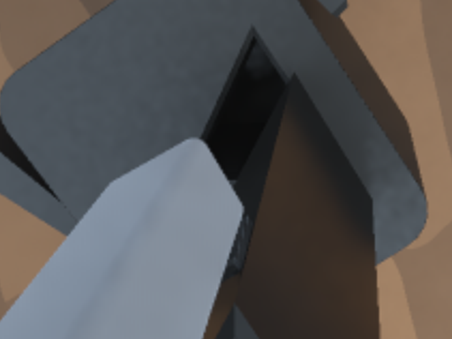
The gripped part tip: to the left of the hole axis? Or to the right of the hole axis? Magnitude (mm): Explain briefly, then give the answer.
Tip at [297, 156], hole at [261, 133]
Gap along the axis ≈ 0.3 mm
Pushed straight in, it lands at [297, 156]
Its miss has a component of 35.5 px to the right
Scale that way ≈ 5.7 px/mm
Offset = 35.5 / 5.7 = 6.2 mm
Final answer: right, 6.2 mm
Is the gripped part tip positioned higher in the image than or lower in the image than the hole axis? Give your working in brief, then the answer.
Tip at [297, 156], hole at [261, 133]
Gap along the axis ≈ 0.3 mm
Pushed straight in, it lands at [297, 156]
Its miss has a component of 23.0 px toward the bottom of the picture
Scale that way ≈ 5.65 px/mm
Offset = 23.0 / 5.65 = 4.1 mm
Final answer: lower
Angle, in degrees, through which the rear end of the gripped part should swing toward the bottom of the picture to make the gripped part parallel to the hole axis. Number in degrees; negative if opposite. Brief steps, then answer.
Tip at [297, 156]
50 mm back along its center line: [281, 246]
If it were straight, that would be at [281, 237]
The difference has a component of 8.4 px toward the bottom of the picture
At about 7.07 px/mm, that's 8.4 / 7.07 = 1.2 mm
Its rear end leans asin(1.2 / 50) = 1° that way, so its tip points toward the top of the picture
Final answer: -1
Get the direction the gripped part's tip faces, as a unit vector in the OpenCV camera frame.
[0.00, -0.38, 0.93]
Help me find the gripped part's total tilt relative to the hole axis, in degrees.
1 degree
